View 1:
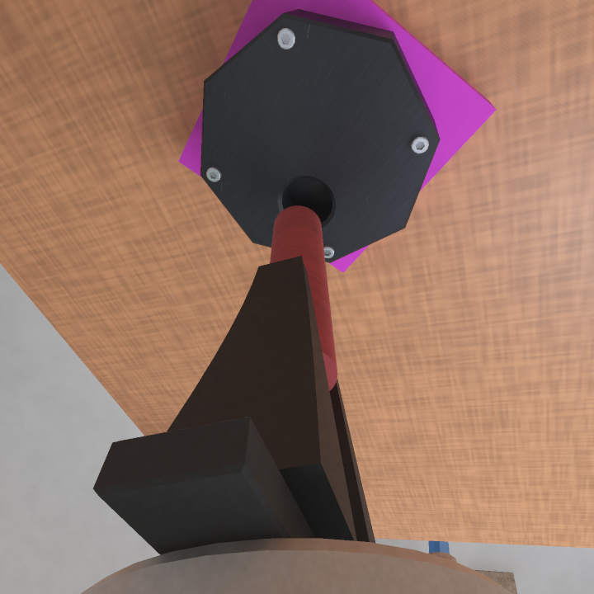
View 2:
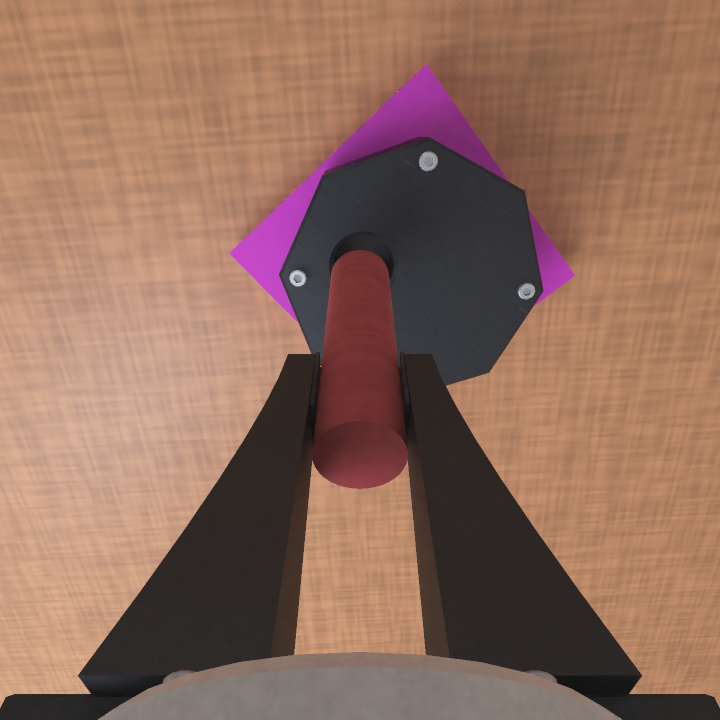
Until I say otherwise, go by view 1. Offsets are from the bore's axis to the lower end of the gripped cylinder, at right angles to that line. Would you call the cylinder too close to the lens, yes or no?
No
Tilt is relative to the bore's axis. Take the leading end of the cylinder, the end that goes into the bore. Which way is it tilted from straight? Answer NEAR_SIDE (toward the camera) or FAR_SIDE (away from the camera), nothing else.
FAR_SIDE
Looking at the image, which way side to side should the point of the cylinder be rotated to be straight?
Right
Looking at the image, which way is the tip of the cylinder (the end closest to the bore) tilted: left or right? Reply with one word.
left
